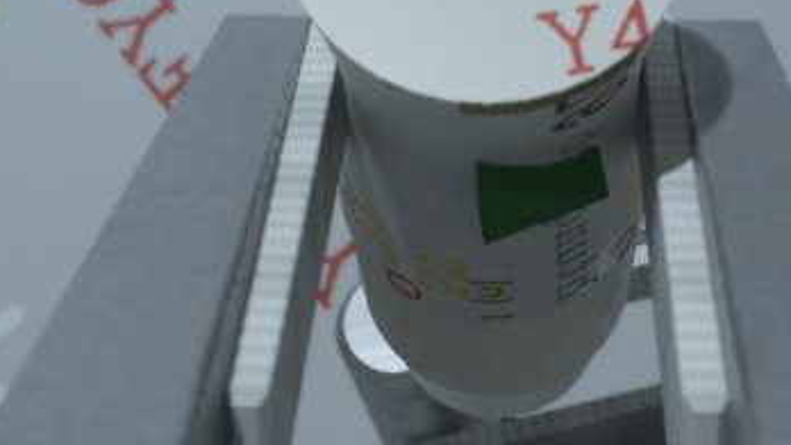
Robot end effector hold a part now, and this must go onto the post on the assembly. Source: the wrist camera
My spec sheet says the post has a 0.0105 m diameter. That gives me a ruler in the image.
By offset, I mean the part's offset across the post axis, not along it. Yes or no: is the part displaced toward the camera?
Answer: Yes
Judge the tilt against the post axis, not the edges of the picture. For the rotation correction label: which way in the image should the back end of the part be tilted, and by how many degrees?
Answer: Left, 4°
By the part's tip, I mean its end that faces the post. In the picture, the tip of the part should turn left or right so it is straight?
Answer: right
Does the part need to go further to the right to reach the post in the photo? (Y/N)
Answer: N
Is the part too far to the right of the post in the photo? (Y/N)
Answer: Y
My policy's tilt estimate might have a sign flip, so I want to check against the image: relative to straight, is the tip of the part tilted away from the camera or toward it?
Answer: The tip is tilted away from the camera.
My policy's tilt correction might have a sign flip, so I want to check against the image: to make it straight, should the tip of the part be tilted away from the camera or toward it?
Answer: The tip should be tilted toward the camera.
